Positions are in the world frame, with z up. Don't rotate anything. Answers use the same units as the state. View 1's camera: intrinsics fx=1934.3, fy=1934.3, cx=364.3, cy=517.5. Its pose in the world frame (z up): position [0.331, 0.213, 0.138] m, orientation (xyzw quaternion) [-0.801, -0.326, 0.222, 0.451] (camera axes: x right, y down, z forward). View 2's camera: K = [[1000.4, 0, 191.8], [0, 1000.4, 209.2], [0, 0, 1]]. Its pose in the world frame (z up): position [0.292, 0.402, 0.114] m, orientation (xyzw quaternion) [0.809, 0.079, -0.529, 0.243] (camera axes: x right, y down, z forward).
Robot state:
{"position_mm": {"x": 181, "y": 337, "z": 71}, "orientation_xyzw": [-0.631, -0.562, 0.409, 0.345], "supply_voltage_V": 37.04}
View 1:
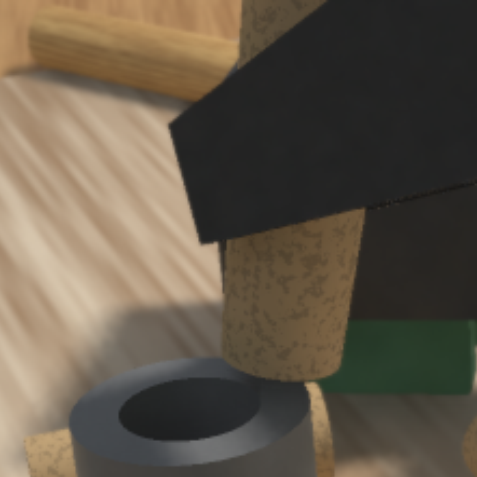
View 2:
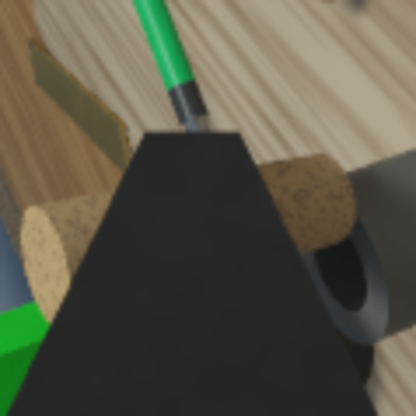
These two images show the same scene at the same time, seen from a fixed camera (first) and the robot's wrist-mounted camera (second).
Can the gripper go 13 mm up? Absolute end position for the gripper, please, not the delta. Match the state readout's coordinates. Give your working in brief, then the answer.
Now at {"x": 181, "y": 337, "z": 71}
Move by {"x": 0, "y": 0, "z": 13}
x: 181 + 0 = 181
y: 337 + 0 = 337
z: 71 + 13 = 84
Final answer: {"x": 181, "y": 337, "z": 84}
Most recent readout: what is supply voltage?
37.04 V
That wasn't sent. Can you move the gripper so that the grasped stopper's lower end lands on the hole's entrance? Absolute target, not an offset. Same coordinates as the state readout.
{"x": 180, "y": 325, "z": 69}
